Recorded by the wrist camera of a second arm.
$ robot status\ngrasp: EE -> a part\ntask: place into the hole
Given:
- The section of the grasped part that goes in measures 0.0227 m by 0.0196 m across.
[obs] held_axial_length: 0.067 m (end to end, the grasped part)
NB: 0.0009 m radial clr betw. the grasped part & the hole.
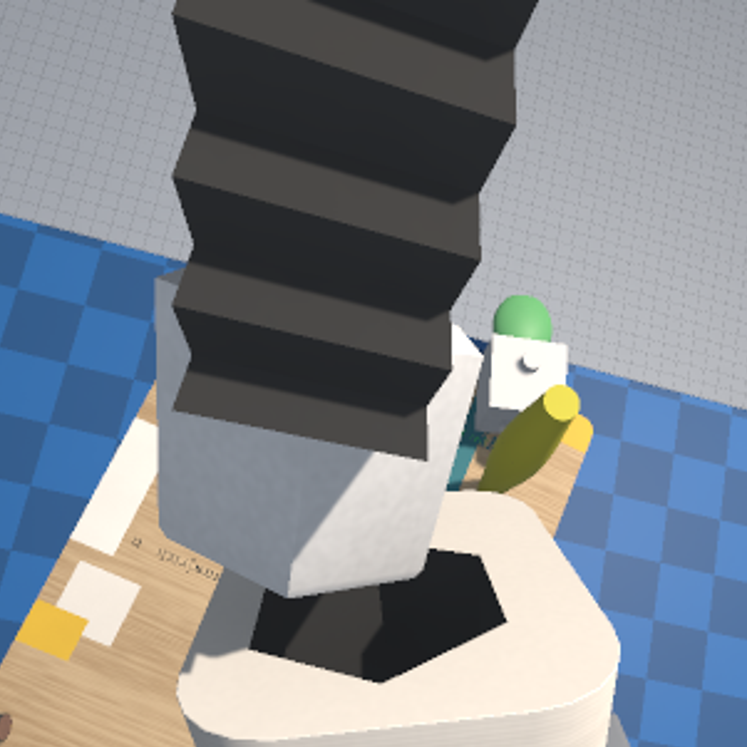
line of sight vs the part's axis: 62.4°
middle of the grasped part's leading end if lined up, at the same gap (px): (367, 520)

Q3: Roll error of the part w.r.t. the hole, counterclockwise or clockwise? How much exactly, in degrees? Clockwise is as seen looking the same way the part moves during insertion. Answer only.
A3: 0.1° clockwise

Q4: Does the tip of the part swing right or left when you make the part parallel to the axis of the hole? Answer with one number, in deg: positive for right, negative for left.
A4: 16.8

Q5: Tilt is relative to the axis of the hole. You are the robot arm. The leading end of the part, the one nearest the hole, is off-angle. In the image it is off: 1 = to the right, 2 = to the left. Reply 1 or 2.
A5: 2
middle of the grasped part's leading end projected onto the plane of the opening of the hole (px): (315, 603)

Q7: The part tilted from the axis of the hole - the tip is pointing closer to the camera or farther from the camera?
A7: farther
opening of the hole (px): (376, 597)
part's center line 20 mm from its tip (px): (339, 254)
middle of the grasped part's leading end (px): (300, 526)
